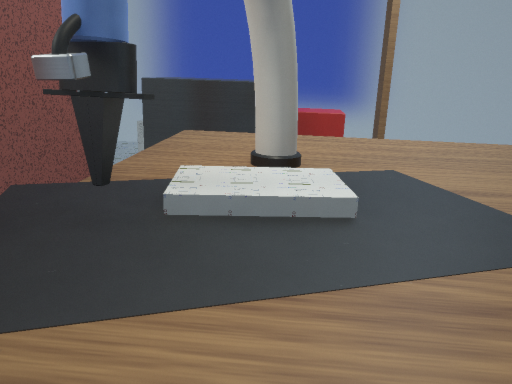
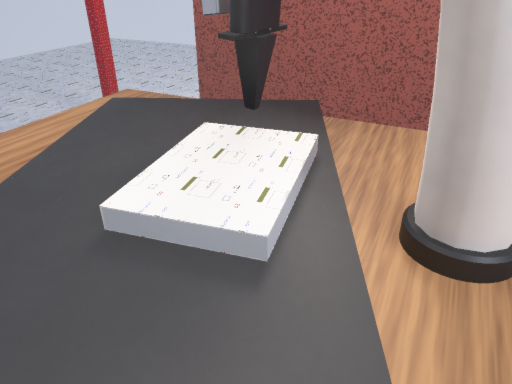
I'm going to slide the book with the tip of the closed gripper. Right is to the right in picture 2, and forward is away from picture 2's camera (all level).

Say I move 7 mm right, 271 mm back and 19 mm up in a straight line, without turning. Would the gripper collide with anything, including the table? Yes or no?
No
